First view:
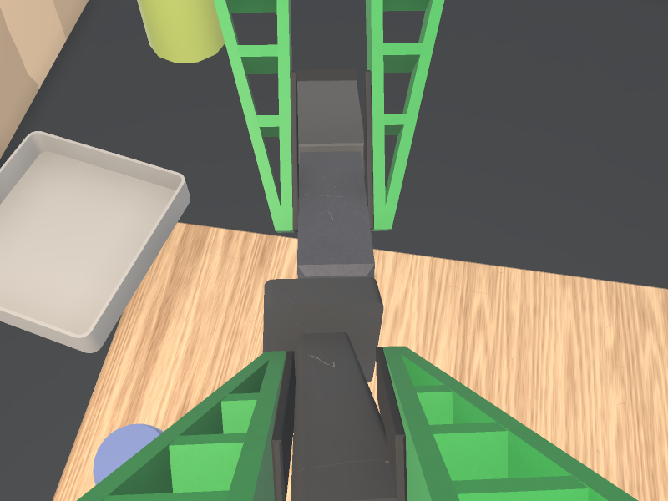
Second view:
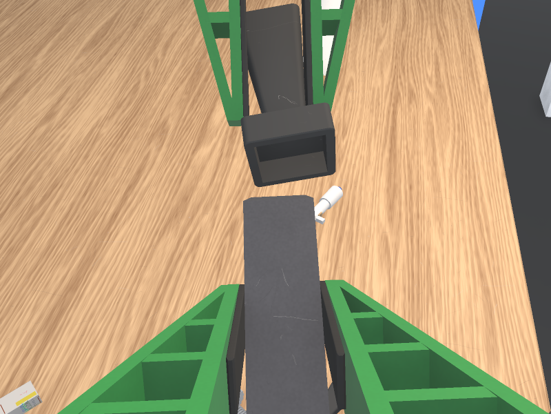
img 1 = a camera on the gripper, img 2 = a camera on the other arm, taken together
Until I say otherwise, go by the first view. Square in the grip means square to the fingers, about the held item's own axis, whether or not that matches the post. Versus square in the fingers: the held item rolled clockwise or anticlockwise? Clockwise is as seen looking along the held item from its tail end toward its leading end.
Clockwise

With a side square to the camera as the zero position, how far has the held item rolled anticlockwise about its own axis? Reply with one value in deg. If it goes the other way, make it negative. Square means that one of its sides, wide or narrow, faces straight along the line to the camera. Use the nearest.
-10

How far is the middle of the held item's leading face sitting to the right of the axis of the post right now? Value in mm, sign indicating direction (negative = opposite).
-4.4

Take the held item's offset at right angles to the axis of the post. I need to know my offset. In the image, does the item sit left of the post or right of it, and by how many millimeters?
Left of it, 4.4 mm

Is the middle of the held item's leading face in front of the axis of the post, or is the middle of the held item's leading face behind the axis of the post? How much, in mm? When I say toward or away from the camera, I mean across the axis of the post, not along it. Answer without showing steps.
4.7 mm in front

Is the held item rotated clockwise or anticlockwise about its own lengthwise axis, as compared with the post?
Clockwise

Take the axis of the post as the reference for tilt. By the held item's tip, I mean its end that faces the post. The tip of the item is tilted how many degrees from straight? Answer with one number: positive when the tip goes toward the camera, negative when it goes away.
+2°

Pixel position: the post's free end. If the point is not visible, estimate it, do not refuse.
(336, 299)

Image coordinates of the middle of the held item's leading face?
(318, 319)

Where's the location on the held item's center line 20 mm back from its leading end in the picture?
(328, 386)

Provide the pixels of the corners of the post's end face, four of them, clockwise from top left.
(305, 276), (366, 275), (365, 321), (307, 322)

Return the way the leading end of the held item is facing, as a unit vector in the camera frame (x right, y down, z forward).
[-0.13, -0.60, 0.79]

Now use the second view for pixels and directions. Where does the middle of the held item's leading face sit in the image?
(292, 160)

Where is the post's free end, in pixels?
(278, 207)

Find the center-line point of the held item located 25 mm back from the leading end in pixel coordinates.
(280, 90)

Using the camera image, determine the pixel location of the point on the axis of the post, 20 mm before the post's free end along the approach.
(275, 146)

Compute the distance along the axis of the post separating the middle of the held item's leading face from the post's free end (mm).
12.4

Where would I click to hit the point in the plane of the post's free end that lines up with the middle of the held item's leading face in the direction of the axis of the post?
(294, 199)

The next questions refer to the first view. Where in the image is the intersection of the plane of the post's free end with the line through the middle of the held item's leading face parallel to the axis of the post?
(317, 285)

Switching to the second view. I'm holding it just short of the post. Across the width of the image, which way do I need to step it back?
To the left.
